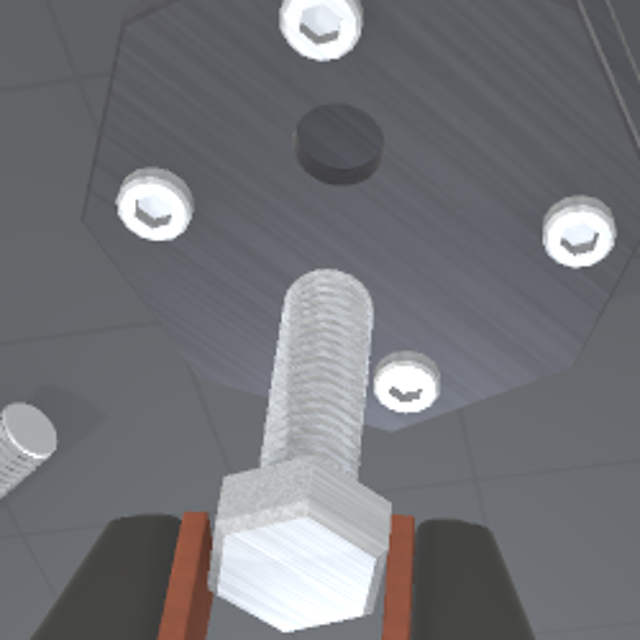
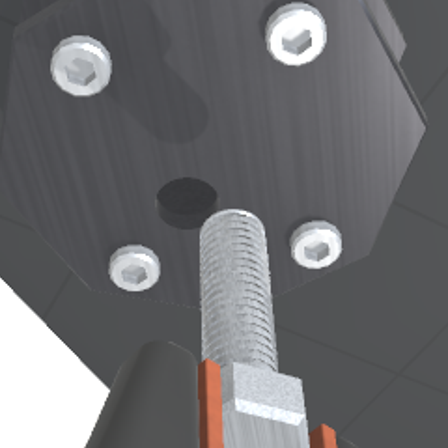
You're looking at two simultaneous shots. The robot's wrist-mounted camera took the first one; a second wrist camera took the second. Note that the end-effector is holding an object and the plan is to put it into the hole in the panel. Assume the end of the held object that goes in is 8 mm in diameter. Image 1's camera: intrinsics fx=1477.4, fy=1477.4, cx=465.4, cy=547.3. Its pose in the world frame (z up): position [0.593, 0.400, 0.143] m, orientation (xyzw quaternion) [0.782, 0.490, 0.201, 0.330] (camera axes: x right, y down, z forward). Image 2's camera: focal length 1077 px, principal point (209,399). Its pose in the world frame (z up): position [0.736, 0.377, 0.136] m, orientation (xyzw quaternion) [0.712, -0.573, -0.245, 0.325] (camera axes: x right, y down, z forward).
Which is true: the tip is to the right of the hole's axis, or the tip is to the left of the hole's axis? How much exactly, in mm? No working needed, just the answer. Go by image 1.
1.0 mm right
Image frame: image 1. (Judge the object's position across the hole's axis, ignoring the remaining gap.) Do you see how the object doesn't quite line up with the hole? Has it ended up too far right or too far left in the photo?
It's ended up too far right.
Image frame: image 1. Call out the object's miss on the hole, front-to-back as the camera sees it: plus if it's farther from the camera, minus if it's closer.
+7.8 mm
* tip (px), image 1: (329,304)
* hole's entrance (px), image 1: (338,145)
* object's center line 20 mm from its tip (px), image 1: (310,454)
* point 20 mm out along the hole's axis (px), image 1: (321,272)
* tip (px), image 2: (232,233)
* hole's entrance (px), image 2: (187,204)
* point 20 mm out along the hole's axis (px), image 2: (189,309)
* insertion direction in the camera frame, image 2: [-0.02, -0.74, 0.67]
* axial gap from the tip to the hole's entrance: 13.4 mm
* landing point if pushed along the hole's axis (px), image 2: (228,166)
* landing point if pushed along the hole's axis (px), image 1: (339,219)
